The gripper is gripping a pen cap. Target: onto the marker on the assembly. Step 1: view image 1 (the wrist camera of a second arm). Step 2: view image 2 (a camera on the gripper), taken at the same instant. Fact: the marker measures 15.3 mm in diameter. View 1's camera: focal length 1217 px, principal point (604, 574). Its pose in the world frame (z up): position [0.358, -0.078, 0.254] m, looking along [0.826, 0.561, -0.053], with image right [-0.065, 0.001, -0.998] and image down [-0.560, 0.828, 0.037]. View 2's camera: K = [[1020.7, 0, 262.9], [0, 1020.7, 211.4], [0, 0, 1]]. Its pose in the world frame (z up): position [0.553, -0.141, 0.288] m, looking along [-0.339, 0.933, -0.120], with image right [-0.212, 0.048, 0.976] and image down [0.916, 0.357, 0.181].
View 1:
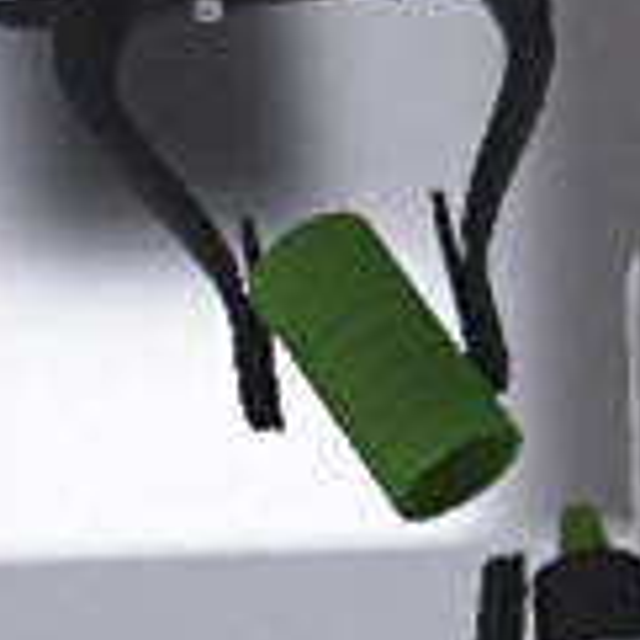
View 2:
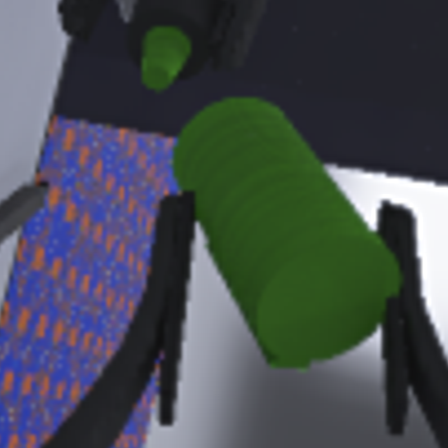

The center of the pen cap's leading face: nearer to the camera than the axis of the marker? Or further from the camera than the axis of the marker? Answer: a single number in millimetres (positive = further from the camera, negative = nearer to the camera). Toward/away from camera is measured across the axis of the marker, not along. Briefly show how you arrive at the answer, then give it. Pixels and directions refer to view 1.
View 1: leading end at (461, 476), marker at (578, 513)
View 2: leading end at (232, 153), marker at (156, 78)
Let g be the gap along the axis, d the offset away from view 1's camera, and s the offset to the right in view 1
s ≈ -13.7 mm
In view 1 it looks 7.0 mm out along the axis: 0.85 g - 0.53 d - 0.03 s = 7.0
In view 2 it looks 6.9 mm out along the axis: 0.61 g + 0.77 d + 0.19 s = 6.9
Solving: g = 10.3 mm, d = 4.2 mm
Answer: 4.2
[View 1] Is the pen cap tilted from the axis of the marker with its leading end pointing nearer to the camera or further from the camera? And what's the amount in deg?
Further, 11°
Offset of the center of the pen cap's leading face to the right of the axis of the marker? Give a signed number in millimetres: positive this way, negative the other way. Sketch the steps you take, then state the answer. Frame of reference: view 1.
Leading end at (461, 476), marker at (578, 513)
Gap along the axis ≈ 10.3 mm
Pushed straight on, it lands at (469, 546)
Its miss has a component of 112.7 px to the left
Scale that way ≈ 8.21 px/mm
Offset = 112.7 / 8.21 = 13.7 mm
Answer: -13.7
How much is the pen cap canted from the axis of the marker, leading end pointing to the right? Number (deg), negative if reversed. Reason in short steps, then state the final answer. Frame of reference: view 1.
Leading end at (461, 476)
30 mm back along its center line: (339, 303)
If it were straight, that would be at (441, 297)
The difference has a component of 97.7 px to the left
At about 7.4 px/mm, that's 97.7 / 7.4 = 13.2 mm
Its back end leans asin(13.2 / 30) = 26° that way, so its leading end points to the right
Answer: 26
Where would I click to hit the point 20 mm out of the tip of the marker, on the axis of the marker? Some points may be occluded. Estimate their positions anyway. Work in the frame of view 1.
(556, 381)
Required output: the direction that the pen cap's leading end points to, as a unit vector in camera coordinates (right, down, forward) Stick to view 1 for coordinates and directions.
[0.57, 0.78, -0.25]
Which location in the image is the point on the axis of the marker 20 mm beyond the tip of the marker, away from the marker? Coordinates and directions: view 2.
(128, 160)
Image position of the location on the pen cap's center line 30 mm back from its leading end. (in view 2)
(308, 269)
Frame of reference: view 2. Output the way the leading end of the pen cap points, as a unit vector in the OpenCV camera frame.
[-0.35, -0.54, 0.77]
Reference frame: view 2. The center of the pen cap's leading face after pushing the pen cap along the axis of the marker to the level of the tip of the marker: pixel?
(241, 112)
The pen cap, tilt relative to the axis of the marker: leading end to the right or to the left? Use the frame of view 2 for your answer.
Left
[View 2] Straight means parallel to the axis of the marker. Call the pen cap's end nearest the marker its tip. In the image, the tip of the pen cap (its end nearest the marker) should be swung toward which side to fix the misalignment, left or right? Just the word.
right
